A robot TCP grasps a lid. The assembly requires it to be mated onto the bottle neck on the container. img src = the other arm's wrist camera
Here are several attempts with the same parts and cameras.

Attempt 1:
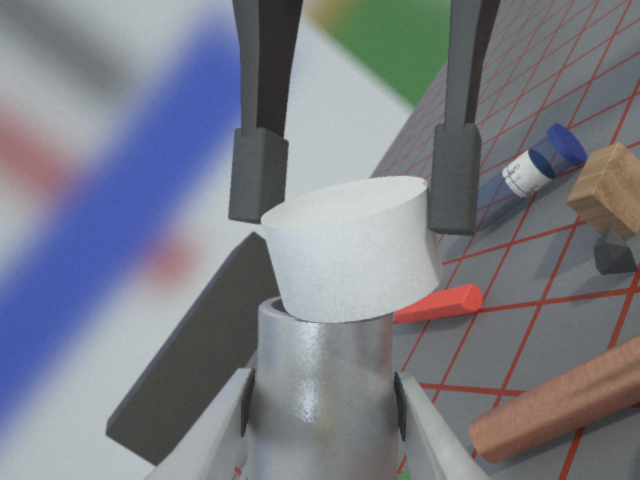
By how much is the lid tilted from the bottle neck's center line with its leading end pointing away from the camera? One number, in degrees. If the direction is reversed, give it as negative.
13
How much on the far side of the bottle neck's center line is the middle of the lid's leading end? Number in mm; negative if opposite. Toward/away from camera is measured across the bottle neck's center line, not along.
-5.9
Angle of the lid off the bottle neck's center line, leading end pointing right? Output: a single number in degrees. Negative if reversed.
14
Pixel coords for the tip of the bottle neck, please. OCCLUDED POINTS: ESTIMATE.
[326, 305]
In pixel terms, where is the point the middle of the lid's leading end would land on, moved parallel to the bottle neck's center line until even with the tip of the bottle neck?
[361, 310]
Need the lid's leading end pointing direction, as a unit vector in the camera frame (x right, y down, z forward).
[0.22, 0.93, 0.29]

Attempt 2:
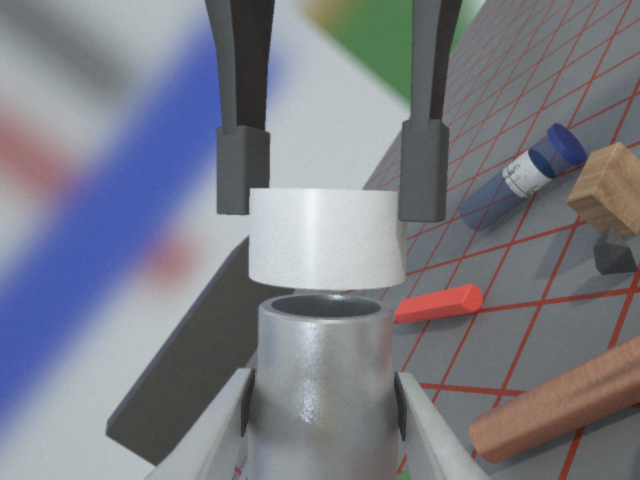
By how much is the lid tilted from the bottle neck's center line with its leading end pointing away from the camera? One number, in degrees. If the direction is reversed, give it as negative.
0
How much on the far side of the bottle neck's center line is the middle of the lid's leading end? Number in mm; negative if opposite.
-0.1
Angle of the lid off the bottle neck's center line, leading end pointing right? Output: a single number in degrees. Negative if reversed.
0
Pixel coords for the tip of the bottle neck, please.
[326, 305]
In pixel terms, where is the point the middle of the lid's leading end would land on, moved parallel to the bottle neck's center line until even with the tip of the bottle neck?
[326, 305]
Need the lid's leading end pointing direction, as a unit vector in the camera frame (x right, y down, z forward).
[-0.02, 1.00, 0.10]

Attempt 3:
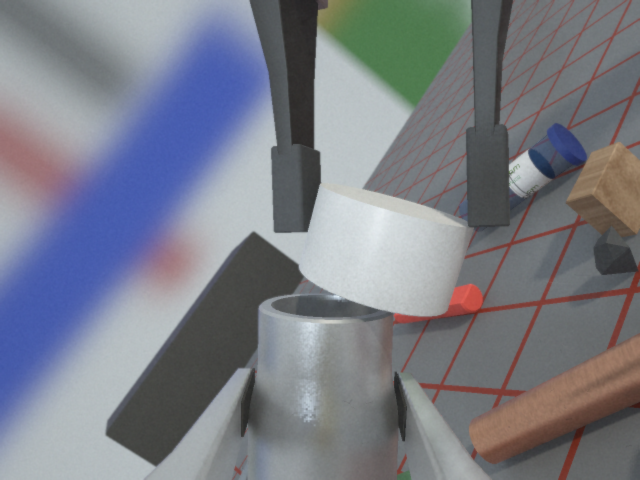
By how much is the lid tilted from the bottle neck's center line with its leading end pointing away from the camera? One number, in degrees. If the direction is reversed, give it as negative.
6
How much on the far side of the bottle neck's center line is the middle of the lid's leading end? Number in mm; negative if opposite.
2.5
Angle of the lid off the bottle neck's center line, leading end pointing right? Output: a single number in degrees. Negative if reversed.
-14
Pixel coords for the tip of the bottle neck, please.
[326, 305]
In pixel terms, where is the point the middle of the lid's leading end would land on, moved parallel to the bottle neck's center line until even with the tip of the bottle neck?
[372, 304]
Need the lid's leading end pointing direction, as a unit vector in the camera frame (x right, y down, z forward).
[-0.25, 0.95, 0.20]

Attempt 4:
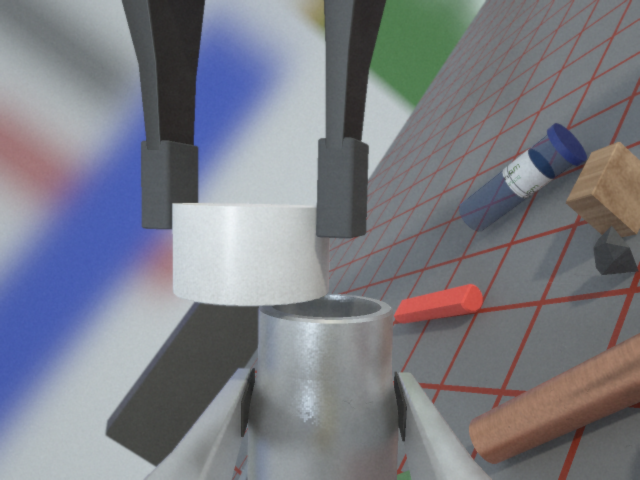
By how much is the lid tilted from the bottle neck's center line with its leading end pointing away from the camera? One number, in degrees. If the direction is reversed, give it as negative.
0
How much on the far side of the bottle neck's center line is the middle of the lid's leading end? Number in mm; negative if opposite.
2.6
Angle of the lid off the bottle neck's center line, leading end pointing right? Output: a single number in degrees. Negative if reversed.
0
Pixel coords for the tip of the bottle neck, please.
[326, 305]
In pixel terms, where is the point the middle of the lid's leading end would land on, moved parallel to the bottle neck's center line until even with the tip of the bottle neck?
[252, 302]
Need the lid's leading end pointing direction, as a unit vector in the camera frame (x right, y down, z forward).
[-0.02, 0.99, 0.10]

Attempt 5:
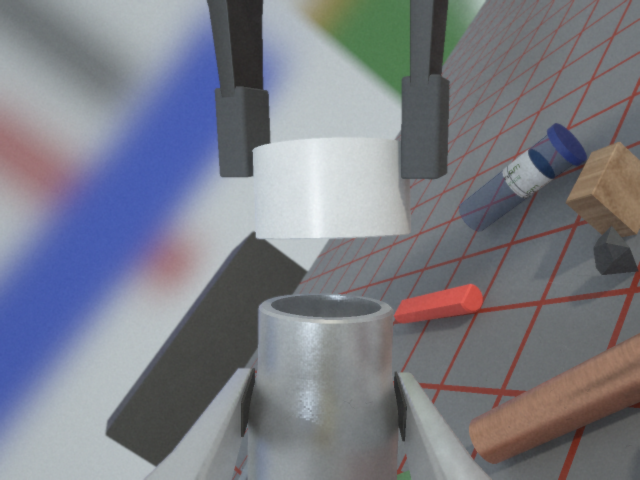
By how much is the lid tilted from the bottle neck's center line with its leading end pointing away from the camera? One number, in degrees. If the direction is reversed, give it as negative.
-2
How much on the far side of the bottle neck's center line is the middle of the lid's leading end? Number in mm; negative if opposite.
2.1
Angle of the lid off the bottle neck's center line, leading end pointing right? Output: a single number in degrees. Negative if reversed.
3
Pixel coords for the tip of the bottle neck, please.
[326, 305]
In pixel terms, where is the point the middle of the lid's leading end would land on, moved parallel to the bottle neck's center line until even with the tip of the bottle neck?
[331, 303]
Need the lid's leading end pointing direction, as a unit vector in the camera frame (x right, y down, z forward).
[0.03, 1.00, 0.06]

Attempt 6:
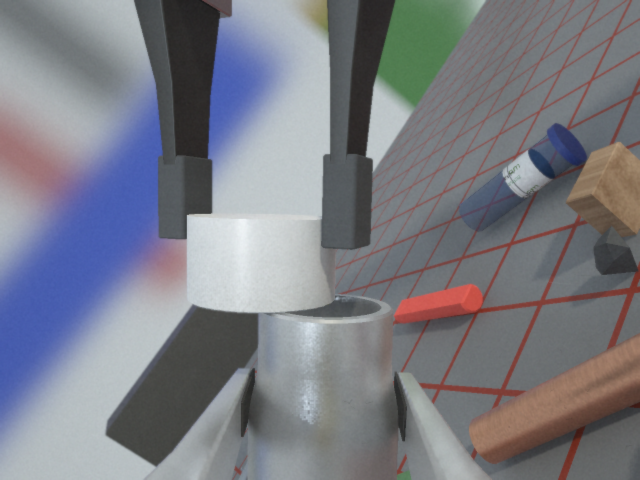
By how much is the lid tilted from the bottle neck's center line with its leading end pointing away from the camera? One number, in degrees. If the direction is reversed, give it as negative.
0
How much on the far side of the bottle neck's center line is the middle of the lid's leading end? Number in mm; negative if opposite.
9.7
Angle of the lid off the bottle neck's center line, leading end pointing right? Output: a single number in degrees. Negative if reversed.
0
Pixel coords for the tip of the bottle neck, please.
[326, 305]
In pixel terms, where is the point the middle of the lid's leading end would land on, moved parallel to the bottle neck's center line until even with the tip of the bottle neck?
[262, 297]
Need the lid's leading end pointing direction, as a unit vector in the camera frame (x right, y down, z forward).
[-0.02, 1.00, 0.10]

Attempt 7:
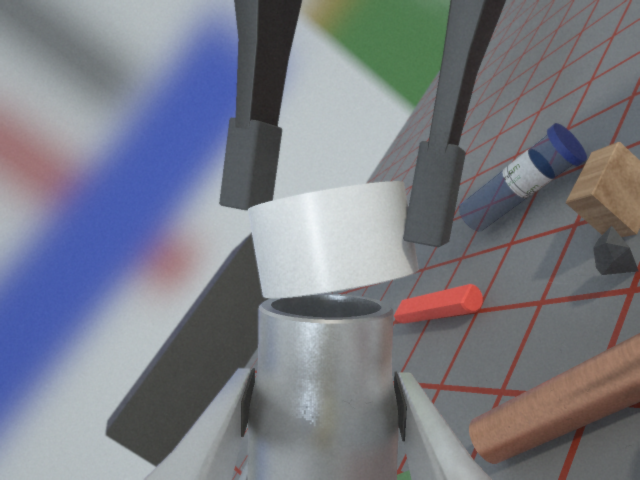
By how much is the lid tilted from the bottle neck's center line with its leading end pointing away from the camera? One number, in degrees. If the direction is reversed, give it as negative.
-4
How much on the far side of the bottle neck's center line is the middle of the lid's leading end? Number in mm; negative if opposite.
-1.9
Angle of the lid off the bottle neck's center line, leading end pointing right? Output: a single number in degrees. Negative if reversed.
11
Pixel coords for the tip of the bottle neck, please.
[326, 305]
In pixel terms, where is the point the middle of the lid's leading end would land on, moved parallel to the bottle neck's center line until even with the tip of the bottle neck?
[340, 306]
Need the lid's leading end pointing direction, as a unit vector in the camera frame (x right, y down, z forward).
[0.17, 0.99, 0.02]

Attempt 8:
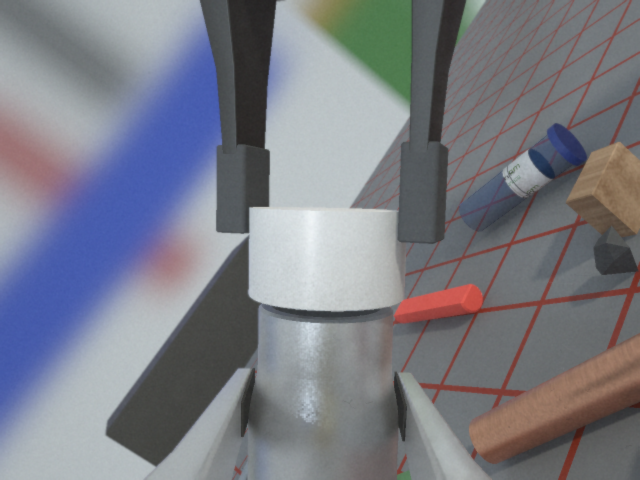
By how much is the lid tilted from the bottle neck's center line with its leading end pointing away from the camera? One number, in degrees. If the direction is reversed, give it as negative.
0
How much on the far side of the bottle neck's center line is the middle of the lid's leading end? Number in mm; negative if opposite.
0.0
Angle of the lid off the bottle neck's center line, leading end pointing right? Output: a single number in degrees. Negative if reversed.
0
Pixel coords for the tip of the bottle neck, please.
[326, 305]
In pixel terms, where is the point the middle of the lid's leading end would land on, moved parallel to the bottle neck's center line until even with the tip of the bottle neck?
[326, 305]
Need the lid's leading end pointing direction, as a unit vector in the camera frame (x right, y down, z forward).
[-0.02, 1.00, 0.10]
